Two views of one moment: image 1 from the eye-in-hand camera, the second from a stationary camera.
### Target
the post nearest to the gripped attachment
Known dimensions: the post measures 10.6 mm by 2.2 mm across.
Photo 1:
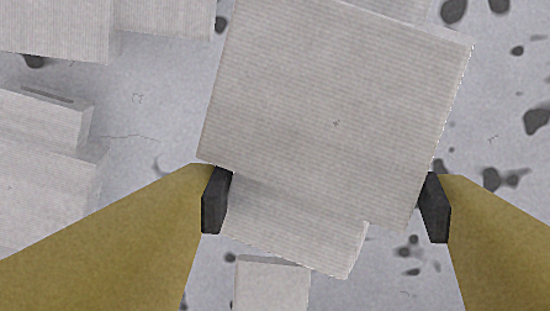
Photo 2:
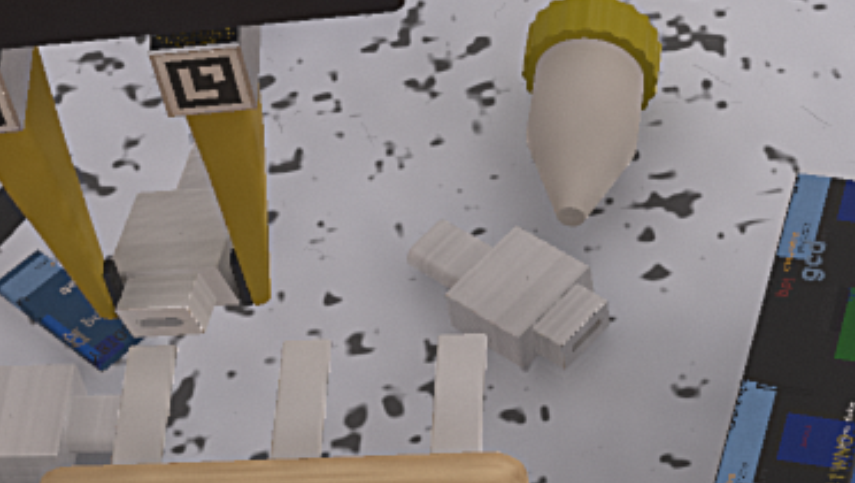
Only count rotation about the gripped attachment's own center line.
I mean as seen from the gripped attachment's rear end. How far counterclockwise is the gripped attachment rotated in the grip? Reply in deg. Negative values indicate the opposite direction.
-13
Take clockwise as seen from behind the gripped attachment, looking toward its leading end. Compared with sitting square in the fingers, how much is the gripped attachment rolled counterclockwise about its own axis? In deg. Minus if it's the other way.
-13
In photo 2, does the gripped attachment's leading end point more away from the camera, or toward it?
Toward
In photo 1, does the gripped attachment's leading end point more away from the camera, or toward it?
Away
